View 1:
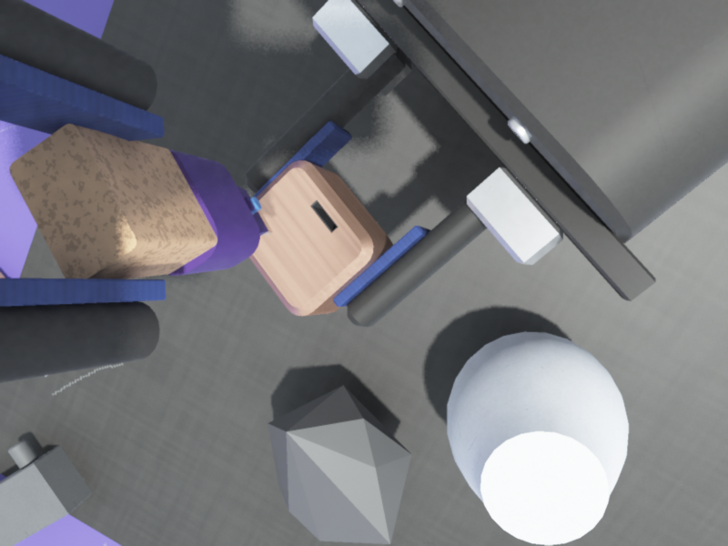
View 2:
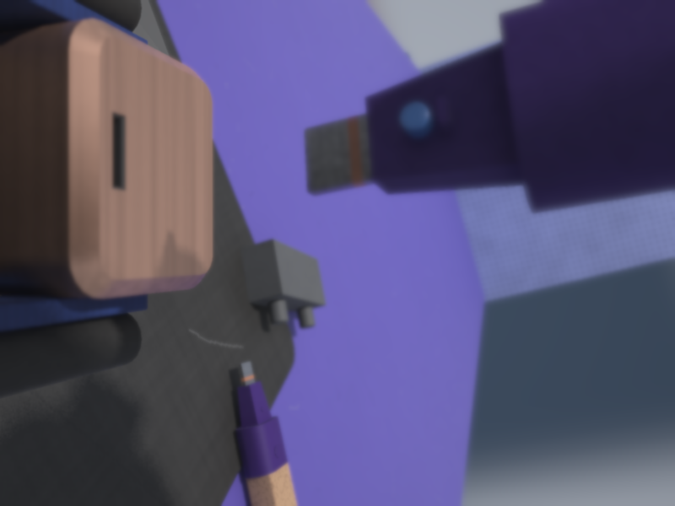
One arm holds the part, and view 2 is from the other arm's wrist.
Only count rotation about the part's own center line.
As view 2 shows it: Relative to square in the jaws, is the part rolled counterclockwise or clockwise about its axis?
counterclockwise
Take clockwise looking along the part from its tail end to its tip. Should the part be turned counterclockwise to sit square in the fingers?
no
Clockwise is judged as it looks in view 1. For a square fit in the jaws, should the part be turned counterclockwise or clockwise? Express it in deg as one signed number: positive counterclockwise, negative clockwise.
-28
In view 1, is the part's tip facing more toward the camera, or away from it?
away
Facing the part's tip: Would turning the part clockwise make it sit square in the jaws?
no
